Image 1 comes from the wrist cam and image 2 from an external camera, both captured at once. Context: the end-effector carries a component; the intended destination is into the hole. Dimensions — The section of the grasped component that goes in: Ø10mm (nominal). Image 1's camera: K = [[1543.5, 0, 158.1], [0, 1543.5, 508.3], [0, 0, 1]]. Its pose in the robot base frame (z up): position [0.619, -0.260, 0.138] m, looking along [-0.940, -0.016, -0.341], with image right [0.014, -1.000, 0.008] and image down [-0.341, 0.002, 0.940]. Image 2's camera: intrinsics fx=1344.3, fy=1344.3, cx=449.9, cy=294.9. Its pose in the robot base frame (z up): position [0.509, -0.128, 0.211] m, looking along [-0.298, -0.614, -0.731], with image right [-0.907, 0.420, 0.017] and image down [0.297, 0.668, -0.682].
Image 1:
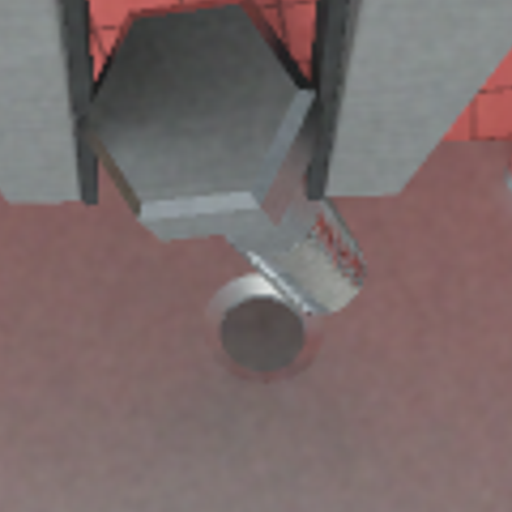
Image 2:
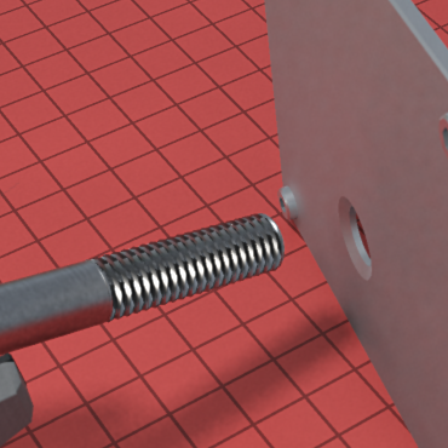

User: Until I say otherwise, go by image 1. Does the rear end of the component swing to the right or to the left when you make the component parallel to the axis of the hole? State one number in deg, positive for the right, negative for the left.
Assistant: 12
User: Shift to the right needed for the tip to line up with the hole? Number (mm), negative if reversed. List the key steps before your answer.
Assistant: Tip at (321, 271), hole at (263, 327)
Gap along the axis ≈ 13.2 mm
Pushed straight in, it lands at (308, 325)
Its miss has a component of 44.0 px to the right
Scale that way ≈ 8.49 px/mm
Offset = 44.0 / 8.49 = 5.2 mm
=> -5.2
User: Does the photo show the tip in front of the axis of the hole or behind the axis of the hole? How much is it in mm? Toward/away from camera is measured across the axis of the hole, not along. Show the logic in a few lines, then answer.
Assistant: Image 1: tip at (321, 271), hole at (263, 327)
Image 2: tip at (267, 241), hole at (354, 238)
Let g be the gap along the axis, d the offset away from image 1's camera, and s the offset to the right in image 1
s ≈ 5.2 mm
In image 1 it looks 7.1 mm out along the axis: 0.45 g + 0.89 d - 0.03 s = 7.1
In image 2 it looks 13.7 mm out along the axis: 0.97 g + 0.21 d + 0.13 s = 13.7
Solving: g = 13.1 mm, d = 1.5 mm
=> 1.5 mm behind
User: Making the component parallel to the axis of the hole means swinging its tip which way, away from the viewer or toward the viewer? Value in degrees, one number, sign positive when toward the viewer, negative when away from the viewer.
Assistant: 20
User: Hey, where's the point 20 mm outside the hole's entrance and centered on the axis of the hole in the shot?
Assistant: (278, 242)
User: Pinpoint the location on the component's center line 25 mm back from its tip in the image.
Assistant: (280, 219)
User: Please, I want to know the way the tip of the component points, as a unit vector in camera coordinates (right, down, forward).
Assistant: [0.25, 0.05, 0.97]
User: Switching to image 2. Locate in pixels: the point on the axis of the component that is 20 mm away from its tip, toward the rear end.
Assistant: (162, 272)
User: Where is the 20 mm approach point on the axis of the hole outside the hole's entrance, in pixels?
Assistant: (237, 274)
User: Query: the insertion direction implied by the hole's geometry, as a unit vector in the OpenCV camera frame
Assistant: [0.91, -0.30, 0.30]
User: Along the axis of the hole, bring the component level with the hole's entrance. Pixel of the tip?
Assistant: (342, 218)
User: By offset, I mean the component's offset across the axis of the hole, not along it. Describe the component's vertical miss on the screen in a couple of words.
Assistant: Too far up
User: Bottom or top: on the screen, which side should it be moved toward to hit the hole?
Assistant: bottom
